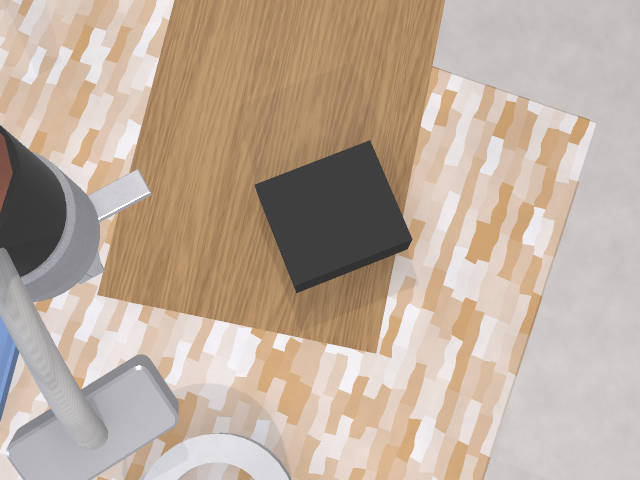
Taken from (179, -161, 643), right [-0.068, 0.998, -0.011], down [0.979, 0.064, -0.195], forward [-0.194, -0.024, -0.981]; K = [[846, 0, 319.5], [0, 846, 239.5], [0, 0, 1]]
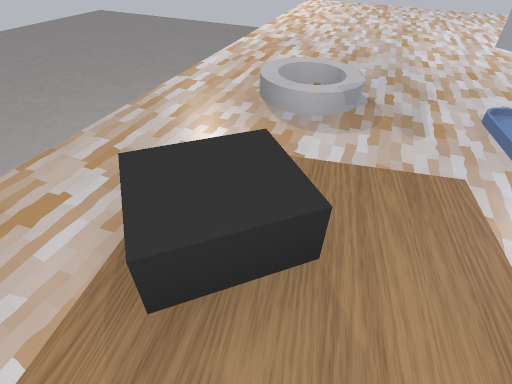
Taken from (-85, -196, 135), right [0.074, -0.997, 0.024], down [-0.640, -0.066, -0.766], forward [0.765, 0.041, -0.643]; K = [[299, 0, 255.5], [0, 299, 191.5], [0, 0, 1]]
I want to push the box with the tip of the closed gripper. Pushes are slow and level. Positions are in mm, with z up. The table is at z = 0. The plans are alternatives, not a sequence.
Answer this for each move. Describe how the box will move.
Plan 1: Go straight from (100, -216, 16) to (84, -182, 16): It slides, and turns counterclockwise by about 15° (seen from above).
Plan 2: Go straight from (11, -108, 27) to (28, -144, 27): It slides along with almost no turn.
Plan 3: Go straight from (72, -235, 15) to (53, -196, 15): It slides along with almost no turn.
